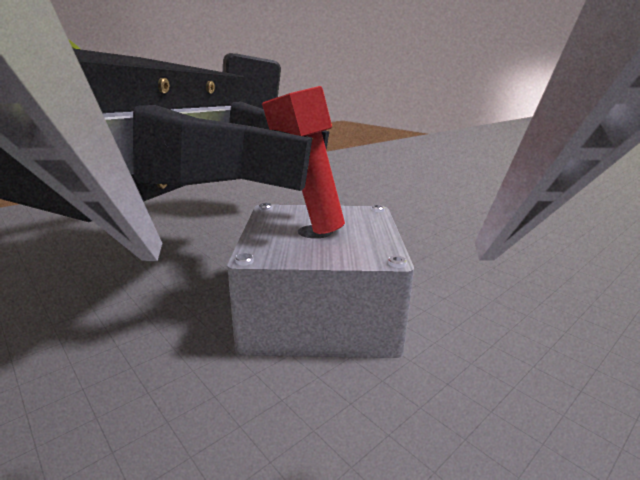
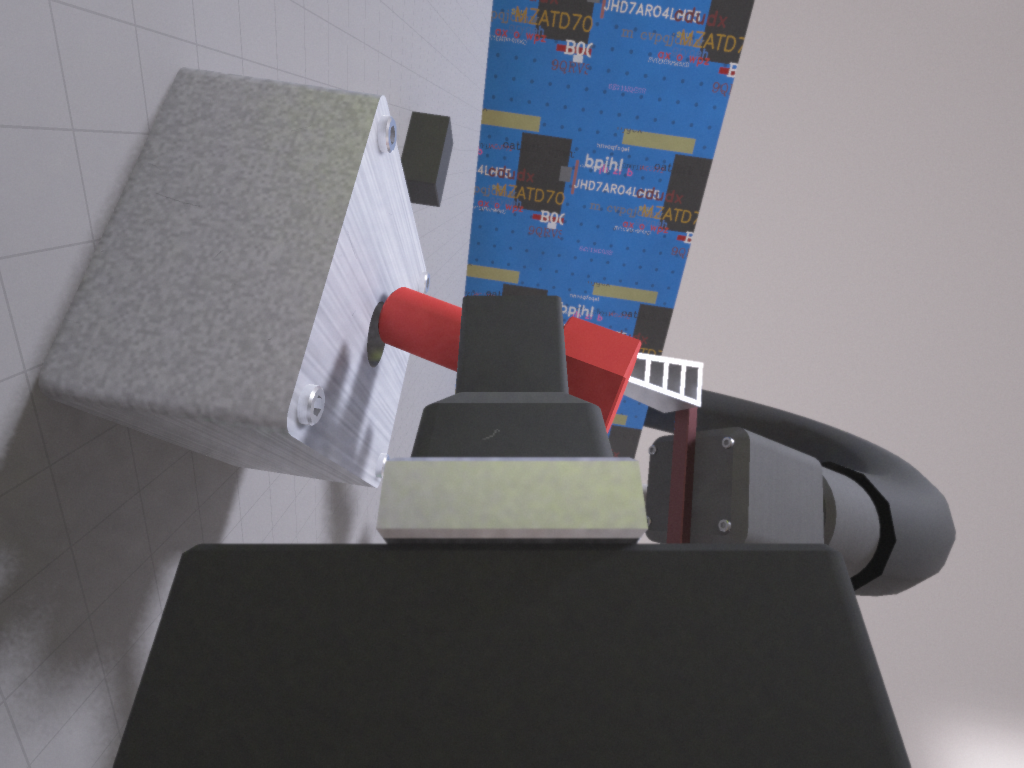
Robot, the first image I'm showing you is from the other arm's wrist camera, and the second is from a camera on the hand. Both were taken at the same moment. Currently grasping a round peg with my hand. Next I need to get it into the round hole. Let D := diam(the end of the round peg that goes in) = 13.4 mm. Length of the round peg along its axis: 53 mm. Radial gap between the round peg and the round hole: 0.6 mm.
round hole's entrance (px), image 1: (315, 231)
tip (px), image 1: (329, 228)
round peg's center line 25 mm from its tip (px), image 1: (313, 168)
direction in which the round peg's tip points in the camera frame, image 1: [0.26, 0.93, 0.27]
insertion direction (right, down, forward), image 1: [-0.01, 0.91, 0.41]
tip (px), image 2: (393, 314)
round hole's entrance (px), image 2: (377, 334)
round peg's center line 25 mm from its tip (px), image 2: (494, 353)
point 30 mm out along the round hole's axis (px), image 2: (514, 355)
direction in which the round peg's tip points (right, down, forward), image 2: [-0.91, -0.36, 0.23]
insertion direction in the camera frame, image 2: [-0.99, -0.15, 0.02]
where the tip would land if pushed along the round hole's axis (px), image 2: (385, 313)
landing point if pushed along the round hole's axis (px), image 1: (329, 232)
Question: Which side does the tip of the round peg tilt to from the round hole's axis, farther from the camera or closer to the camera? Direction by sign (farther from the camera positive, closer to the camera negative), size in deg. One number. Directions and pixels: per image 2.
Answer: 13
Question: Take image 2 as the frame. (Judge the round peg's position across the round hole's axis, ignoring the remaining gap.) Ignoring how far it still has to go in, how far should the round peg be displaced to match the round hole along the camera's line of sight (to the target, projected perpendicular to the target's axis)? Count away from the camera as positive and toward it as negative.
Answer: -3 mm
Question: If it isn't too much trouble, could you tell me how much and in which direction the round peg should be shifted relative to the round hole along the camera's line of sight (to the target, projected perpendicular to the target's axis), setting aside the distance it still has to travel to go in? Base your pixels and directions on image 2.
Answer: 3 mm toward the camera
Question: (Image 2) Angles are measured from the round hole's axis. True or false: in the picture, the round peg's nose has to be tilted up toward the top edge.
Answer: False
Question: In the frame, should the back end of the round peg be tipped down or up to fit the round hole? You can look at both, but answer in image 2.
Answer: up
